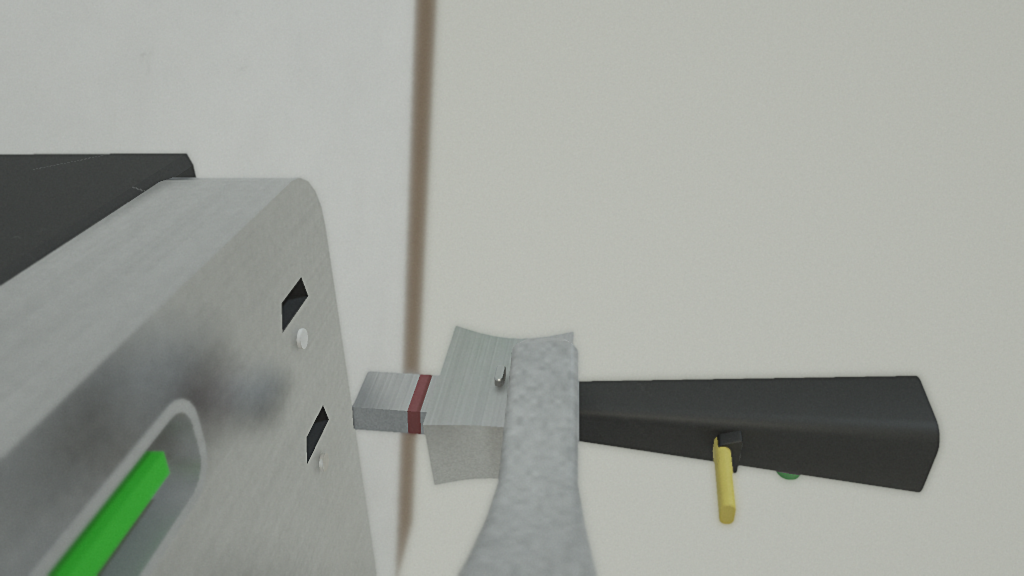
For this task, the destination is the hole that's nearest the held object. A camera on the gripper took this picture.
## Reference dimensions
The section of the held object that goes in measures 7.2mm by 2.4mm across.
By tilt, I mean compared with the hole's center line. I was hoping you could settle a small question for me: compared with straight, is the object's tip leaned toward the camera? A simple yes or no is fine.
No

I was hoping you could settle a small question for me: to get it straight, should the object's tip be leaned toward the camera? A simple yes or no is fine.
Yes

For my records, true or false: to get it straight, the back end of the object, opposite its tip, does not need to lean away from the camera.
False

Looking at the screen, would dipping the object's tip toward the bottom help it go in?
Yes

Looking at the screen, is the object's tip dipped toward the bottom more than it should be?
No

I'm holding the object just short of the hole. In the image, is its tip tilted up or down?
Up

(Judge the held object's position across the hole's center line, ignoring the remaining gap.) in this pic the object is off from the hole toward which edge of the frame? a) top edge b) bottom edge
a

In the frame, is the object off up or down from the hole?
up

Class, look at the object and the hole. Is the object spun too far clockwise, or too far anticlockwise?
anticlockwise

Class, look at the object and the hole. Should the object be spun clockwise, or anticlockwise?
clockwise
